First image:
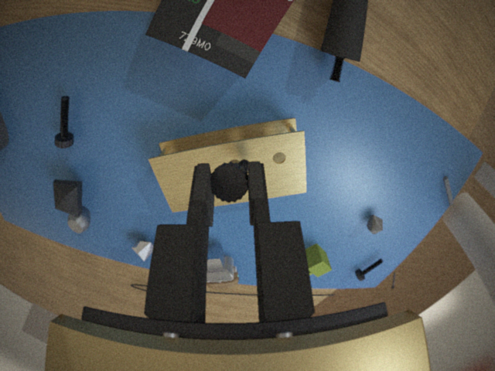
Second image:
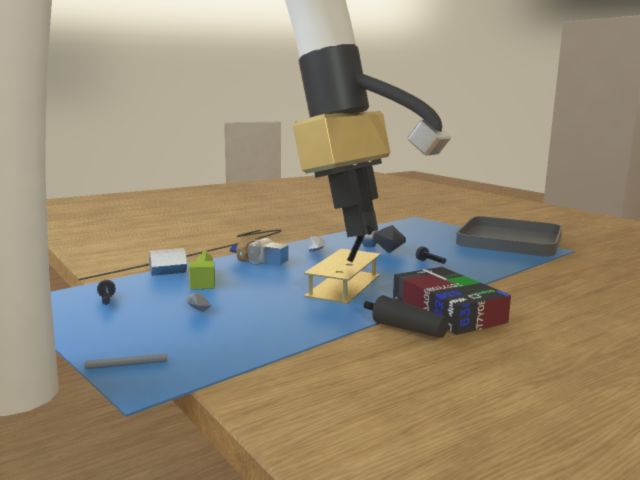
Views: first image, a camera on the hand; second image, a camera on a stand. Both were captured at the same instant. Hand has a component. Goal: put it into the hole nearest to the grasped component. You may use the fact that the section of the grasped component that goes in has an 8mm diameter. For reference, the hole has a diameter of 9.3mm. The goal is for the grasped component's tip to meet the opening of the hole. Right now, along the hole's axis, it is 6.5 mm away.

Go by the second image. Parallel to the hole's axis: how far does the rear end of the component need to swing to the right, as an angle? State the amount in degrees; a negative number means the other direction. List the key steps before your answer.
Tip at x=349, y=261
30 mm back along its center line: x=360, y=237
If it were straight, that would be at x=350, y=234
The difference has a component of 10.1 px to the right
At about 0.91 px/mm, that's 10.1 / 0.91 = 11.1 mm
Its rear end leans asin(11.1 / 30) = 22° that way, so its tip points to the left
=> -22

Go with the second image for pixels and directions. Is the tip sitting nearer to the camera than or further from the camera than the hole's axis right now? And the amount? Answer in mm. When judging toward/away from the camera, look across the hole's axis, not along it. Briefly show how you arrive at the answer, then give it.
The second image: tip at x=349, y=261, hole at x=349, y=264
The first image: tip at x=244, y=165, hole at x=234, y=165
Let g be the gap along the axis, d the offset away from the second image's camera, and s the offset to the right in the second image
s ≈ 0.1 mm
In the second image it looks 4.0 mm out along the axis: 0.96 g + 0.29 d = 4.0
In the first image it looks 6.5 mm across the axis (right is positive): -0.84 d - 0.54 s = 6.5
Solving: g = 6.5 mm, d = -7.8 mm
=> Nearer, 7.8 mm

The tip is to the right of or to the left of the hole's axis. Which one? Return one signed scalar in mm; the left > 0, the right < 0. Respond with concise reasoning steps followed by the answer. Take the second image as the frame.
Tip at x=349, y=261, hole at x=349, y=264
Gap along the axis ≈ 6.5 mm
Pushed straight in, it lands at x=349, y=266
Its miss has a component of 0.1 px to the right
Scale that way ≈ 0.89 px/mm
Offset = 0.1 / 0.89 = 0.1 mm
=> -0.1

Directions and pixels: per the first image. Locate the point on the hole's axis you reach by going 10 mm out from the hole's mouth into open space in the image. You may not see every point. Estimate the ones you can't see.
x=234, y=173

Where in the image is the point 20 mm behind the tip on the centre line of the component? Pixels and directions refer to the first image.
x=238, y=172

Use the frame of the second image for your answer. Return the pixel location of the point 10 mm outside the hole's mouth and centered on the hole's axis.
x=349, y=256

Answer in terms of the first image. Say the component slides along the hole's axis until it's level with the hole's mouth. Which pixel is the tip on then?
x=244, y=160
